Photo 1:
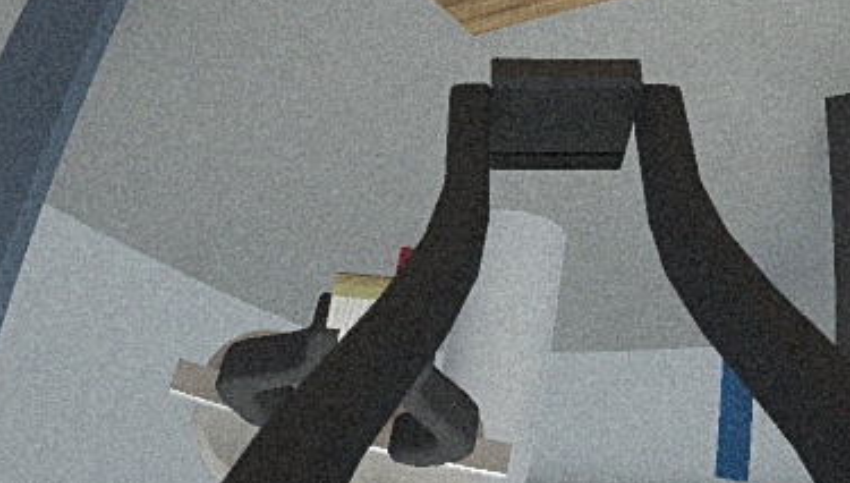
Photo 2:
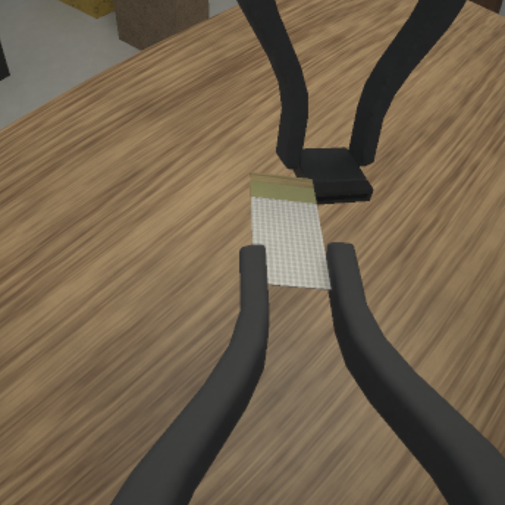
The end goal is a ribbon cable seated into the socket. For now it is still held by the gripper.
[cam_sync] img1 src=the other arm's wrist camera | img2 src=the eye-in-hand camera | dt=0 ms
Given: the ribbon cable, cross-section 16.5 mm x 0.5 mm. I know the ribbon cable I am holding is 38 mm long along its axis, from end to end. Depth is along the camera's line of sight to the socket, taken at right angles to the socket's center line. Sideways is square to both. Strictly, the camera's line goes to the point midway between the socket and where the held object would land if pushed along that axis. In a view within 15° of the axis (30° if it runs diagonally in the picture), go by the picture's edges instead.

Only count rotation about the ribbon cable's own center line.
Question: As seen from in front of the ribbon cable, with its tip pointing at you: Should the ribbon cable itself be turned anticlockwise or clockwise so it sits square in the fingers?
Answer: Clockwise
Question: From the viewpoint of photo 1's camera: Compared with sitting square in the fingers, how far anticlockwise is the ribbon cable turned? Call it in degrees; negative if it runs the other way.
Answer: 10
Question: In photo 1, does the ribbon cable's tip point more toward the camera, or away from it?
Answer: Toward
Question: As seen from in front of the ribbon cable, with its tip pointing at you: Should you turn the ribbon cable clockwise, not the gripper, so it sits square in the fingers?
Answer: Yes
